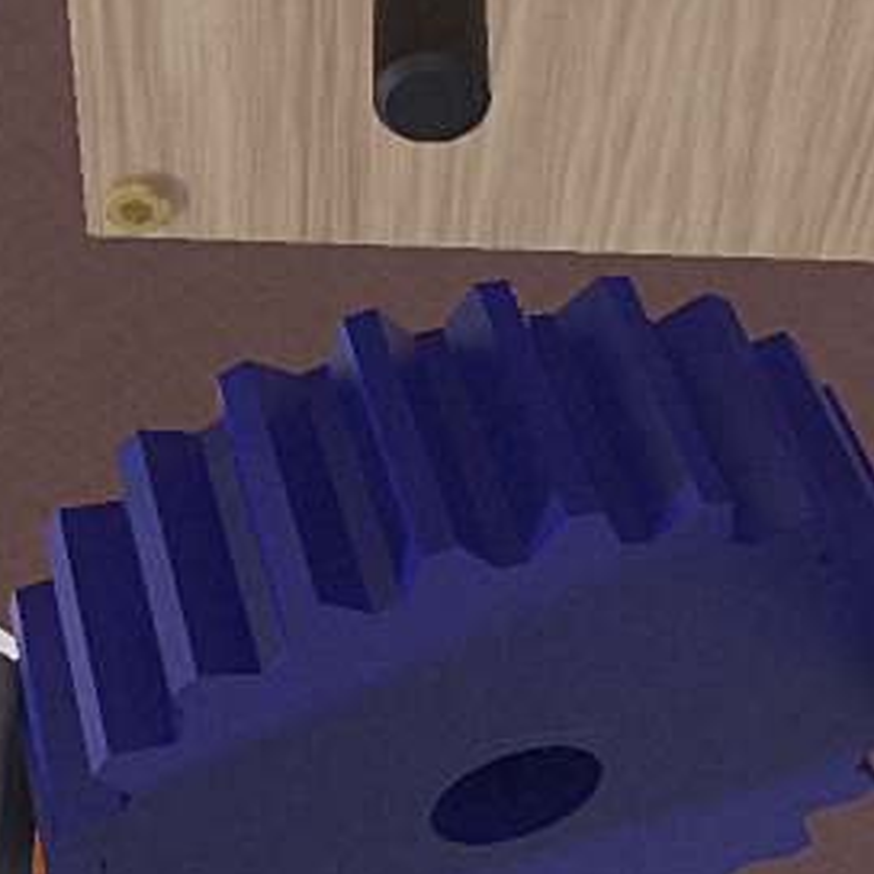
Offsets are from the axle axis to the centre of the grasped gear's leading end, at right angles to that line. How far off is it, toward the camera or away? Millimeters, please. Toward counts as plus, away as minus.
-0.6 mm

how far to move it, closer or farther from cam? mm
closer, 0.6 mm

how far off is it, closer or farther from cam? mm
farther, 0.6 mm

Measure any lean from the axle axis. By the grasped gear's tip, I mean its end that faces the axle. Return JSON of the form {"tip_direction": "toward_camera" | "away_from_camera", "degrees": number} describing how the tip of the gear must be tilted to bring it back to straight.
{"tip_direction": "away_from_camera", "degrees": 3}

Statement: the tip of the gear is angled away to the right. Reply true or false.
false

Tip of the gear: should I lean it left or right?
Right.

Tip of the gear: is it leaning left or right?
Left.
